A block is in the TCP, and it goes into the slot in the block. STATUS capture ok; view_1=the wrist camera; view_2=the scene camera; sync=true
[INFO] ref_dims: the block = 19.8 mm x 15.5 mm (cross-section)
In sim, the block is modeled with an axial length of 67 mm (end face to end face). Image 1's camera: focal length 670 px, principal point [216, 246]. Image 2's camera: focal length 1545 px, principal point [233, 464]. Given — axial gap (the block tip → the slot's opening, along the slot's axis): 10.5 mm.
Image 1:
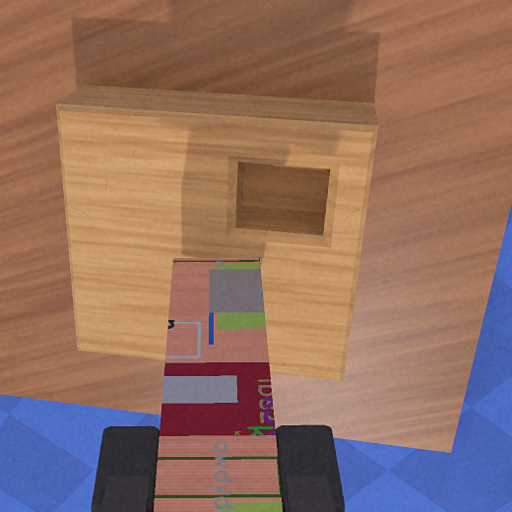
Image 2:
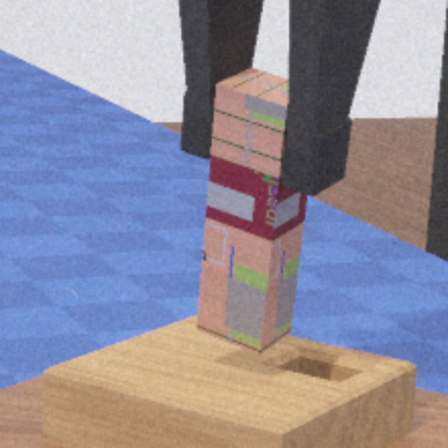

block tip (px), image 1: [216, 283]
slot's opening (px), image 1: [280, 202]
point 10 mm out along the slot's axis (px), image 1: [277, 220]
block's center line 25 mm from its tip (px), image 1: [217, 361]
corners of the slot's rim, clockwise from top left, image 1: [236, 164], [330, 172], [323, 239], [234, 231]
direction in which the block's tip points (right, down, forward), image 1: [0.00, -0.60, 0.80]
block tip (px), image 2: [243, 331]
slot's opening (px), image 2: [318, 364]
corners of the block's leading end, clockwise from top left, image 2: [196, 330], [228, 308], [291, 333], [259, 355]
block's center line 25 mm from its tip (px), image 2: [252, 246]
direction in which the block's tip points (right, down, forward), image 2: [-0.08, 0.82, 0.57]
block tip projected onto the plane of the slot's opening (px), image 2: [242, 369]
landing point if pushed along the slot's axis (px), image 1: [223, 262]
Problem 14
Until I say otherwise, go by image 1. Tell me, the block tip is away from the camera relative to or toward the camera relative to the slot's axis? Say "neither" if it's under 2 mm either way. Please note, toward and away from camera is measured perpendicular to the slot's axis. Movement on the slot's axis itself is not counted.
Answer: away
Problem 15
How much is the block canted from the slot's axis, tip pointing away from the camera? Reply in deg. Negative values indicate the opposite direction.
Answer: -8
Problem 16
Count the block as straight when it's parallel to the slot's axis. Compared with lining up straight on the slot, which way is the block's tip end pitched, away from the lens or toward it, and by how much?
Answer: Toward the lens, 8°
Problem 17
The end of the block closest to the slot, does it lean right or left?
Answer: It leans left.
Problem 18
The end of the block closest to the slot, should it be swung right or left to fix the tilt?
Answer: It should be swung right.
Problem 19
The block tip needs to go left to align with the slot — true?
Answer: no
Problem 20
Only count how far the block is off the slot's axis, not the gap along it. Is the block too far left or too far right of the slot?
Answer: left
